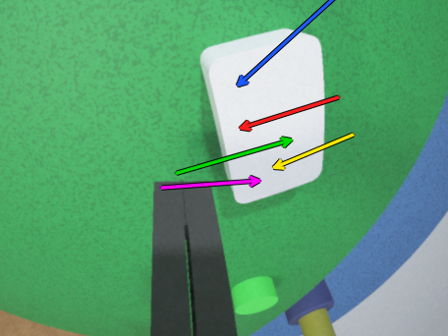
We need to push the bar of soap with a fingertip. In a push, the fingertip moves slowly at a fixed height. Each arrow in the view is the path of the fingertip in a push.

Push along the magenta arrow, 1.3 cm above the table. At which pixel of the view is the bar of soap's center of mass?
(268, 119)

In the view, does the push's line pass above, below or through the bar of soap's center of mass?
Below it

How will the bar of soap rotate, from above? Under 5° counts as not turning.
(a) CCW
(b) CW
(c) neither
a
